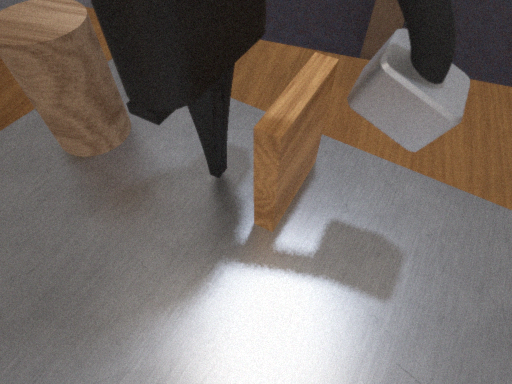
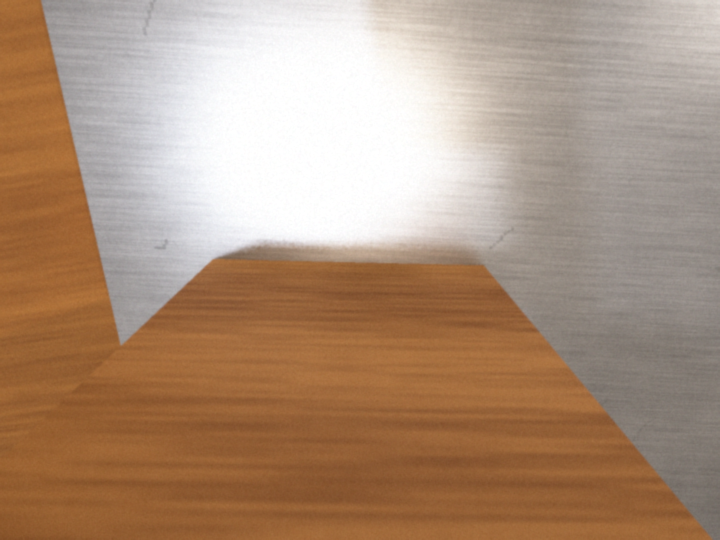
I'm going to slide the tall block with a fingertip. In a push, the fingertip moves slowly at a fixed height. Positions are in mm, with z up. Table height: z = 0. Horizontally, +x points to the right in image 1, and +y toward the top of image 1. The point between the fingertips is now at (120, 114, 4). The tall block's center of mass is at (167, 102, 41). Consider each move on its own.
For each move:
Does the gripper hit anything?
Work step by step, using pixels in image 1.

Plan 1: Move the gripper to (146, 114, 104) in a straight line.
Path of the gripper's tip: (218, 171) to (256, 29)
Height above the table: 4 mm to 104 mm
Nothing is in the way.
Answer: No

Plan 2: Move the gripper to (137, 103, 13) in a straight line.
Path of the gripper's tip: (218, 171) to (243, 176)
Height above the table: 4 mm to 13 mm
Nothing is in the way.
Answer: No

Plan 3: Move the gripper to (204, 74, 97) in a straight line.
Path of the gripper's tip: (218, 171) to (403, 100)
Height above the table: 4 mm to 97 mm
After 48 mm, a finger hits the tall block at (280, 95).
Answer: Yes

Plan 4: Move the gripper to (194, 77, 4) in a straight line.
Path of the gripper's tip: (218, 171) to (331, 217)
Height above the table: 4 mm to 4 mm
After 29 mm, a finger hits the tall block at (286, 88).
Answer: Yes

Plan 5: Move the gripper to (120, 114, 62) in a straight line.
Path of the gripper's tip: (218, 171) to (209, 105)
Height above the table: 4 mm to 62 mm
Nothing is in the way.
Answer: No
